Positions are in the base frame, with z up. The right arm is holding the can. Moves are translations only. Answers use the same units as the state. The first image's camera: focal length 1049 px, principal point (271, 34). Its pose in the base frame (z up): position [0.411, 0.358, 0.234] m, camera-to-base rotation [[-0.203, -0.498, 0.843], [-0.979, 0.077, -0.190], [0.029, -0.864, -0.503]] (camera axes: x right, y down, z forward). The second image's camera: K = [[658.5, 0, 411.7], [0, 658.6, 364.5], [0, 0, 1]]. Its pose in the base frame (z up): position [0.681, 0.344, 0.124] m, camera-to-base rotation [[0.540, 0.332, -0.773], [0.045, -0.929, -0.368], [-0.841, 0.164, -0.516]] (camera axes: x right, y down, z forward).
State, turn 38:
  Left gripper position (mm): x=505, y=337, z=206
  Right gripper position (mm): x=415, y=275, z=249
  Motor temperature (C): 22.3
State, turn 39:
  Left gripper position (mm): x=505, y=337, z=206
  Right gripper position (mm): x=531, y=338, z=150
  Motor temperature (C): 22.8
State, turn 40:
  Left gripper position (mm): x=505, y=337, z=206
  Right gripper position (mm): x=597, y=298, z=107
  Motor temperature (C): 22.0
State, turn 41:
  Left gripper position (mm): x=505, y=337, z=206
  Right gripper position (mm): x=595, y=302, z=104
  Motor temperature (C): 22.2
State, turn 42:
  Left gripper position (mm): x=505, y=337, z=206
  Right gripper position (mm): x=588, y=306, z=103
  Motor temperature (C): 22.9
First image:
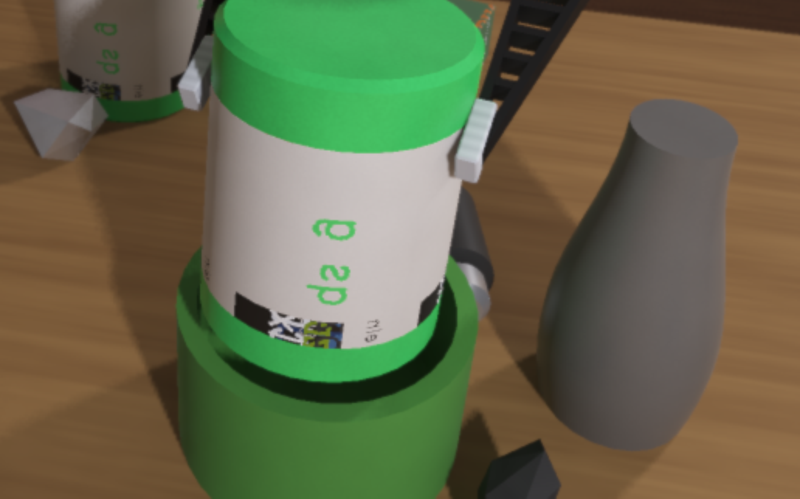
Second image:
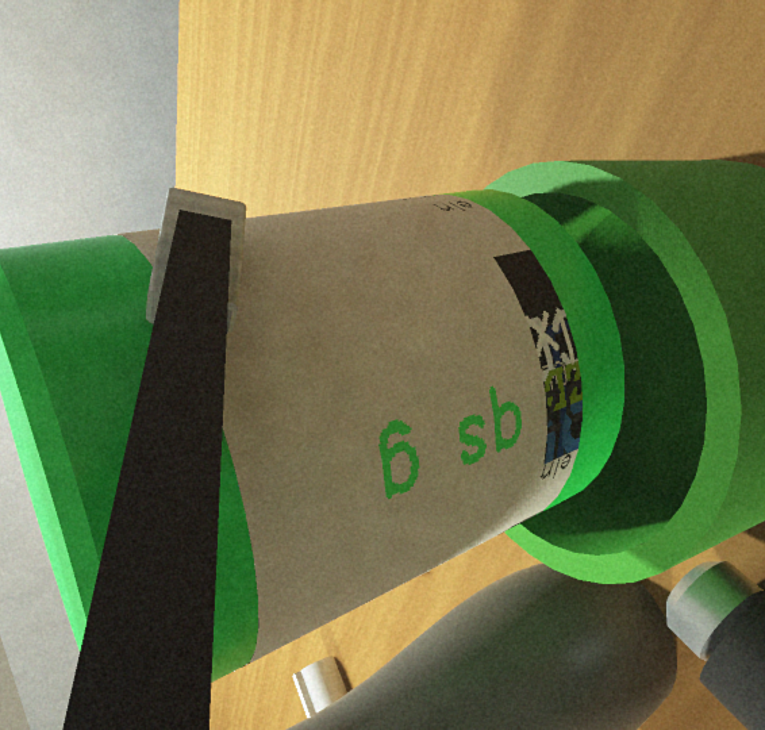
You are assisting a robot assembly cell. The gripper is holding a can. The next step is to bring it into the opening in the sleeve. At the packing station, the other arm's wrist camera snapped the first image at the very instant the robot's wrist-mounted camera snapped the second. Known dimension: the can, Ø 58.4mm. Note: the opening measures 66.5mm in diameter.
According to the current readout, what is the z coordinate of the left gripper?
206

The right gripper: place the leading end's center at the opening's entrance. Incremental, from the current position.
x=6, y=-4, z=-6

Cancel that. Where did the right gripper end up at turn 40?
x=597, y=298, z=107
